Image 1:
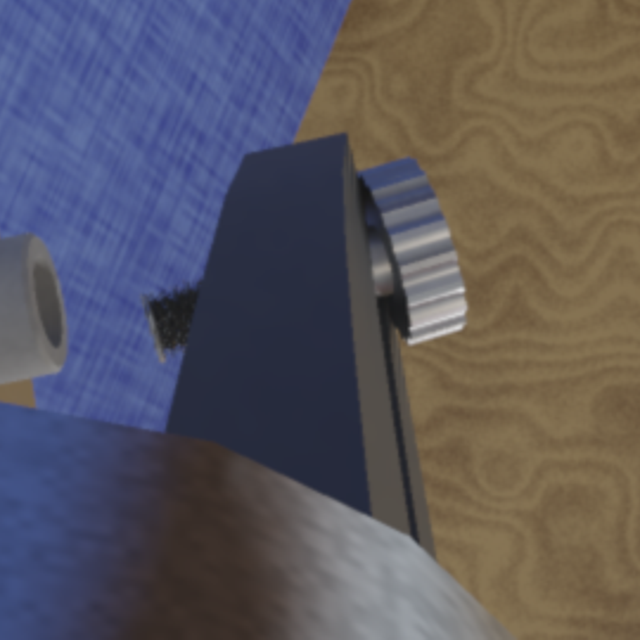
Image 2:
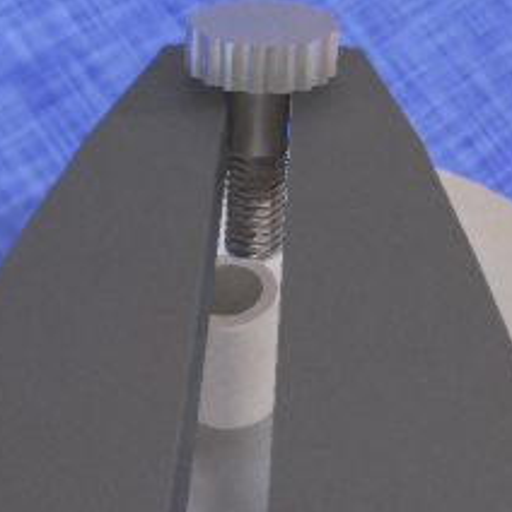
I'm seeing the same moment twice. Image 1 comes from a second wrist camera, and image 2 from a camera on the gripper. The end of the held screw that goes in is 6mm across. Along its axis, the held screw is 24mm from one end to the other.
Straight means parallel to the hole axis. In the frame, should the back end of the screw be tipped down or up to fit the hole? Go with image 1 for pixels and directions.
down

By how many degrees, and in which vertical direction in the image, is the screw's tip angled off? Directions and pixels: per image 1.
5° down

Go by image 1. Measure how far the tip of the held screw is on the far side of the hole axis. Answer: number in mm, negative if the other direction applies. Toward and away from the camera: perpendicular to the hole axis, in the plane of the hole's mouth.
-0.2
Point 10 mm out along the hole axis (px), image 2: (223, 215)
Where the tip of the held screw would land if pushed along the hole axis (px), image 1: (56, 348)
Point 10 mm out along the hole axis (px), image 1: (169, 275)

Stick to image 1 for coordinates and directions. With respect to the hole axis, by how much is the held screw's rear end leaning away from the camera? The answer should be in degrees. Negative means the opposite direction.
+12
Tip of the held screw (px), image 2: (253, 248)
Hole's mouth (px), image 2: (226, 289)
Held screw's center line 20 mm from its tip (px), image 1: (388, 256)
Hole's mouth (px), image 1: (48, 301)

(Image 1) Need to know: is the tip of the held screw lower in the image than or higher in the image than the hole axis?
Lower

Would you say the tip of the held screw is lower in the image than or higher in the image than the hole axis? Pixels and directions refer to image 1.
Lower
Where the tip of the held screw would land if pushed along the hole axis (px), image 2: (254, 304)
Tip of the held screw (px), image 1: (149, 328)

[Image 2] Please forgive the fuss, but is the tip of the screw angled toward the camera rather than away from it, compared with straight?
Yes

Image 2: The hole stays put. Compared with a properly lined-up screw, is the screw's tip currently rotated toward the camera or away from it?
The tip is rotated 13° toward the camera.
